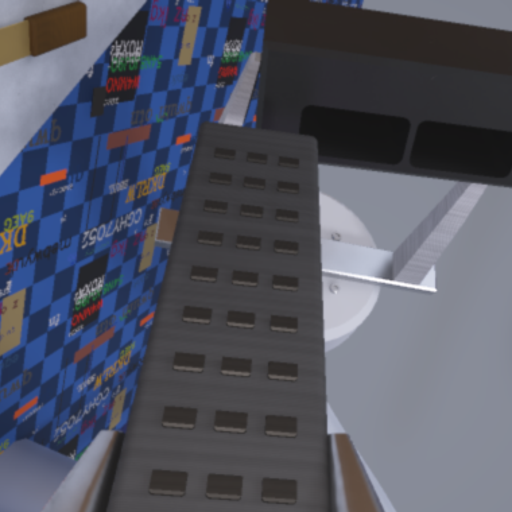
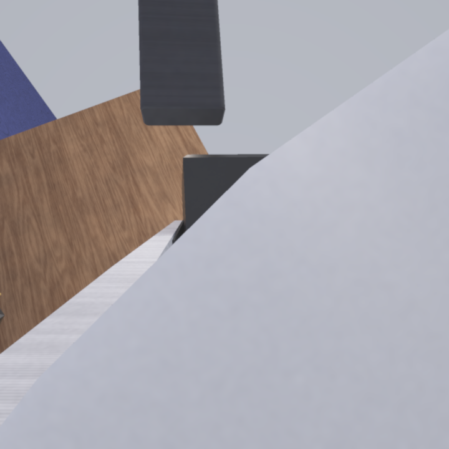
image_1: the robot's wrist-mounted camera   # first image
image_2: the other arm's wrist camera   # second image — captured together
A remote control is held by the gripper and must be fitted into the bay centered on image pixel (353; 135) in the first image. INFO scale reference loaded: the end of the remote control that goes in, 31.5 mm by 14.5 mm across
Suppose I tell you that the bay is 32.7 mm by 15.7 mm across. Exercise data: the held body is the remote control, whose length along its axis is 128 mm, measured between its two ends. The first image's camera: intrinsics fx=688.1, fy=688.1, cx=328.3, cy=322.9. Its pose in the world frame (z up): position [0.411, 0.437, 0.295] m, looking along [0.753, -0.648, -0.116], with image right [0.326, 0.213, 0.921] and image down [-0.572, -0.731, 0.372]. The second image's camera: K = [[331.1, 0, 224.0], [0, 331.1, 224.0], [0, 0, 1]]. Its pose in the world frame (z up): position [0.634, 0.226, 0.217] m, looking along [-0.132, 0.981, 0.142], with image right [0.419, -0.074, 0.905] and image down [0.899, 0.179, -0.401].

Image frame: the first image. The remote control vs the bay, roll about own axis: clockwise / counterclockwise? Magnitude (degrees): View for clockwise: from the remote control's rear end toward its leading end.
clockwise, 1°
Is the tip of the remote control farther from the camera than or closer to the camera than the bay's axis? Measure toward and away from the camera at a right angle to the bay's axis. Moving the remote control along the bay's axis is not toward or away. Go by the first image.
closer
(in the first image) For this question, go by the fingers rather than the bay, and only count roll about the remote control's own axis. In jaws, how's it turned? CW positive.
+6°
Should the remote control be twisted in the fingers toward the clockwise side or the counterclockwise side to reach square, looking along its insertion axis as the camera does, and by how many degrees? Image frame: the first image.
the counterclockwise side, 6 degrees
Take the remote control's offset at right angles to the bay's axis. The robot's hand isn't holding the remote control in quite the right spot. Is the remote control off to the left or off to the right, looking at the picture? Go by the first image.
It's off to the left.
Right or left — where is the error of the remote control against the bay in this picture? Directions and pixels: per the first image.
Left
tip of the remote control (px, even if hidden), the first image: (257, 152)
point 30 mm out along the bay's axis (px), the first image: (359, 188)
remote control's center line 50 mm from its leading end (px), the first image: (246, 262)
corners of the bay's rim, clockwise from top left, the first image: (302, 103), (412, 118), (400, 165), (296, 152)
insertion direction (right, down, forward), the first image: [-0.03, -0.67, 0.74]
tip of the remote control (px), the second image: (183, 117)
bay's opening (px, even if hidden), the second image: (258, 164)
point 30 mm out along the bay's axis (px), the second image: (252, 93)
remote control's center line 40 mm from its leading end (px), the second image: (179, 26)
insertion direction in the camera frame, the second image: [0.06, 0.98, -0.17]
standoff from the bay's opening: 19.8 mm
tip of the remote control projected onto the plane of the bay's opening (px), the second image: (185, 166)
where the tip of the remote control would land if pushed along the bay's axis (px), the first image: (260, 119)
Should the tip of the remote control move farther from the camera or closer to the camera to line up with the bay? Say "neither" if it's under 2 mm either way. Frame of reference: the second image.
farther
